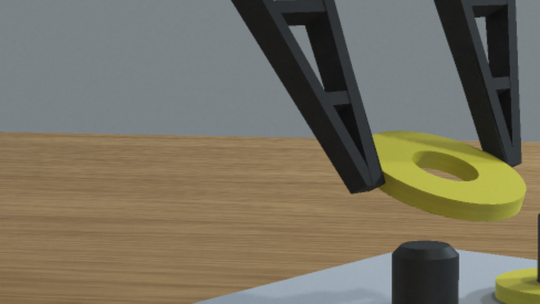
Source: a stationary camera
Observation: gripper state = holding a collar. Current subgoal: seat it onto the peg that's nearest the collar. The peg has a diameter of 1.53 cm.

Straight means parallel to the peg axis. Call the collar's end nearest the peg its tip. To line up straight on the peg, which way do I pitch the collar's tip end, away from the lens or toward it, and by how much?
Toward the lens, 14°
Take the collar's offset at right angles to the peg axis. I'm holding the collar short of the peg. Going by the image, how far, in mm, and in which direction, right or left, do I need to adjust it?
3 mm, left
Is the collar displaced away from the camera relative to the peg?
No
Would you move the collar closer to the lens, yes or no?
No
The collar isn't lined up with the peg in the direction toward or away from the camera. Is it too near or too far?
Too near
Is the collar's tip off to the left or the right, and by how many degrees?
The left, 15°
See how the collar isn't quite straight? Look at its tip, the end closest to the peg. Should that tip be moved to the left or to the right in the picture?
Right
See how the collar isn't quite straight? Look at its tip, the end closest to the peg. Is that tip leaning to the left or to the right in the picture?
Left
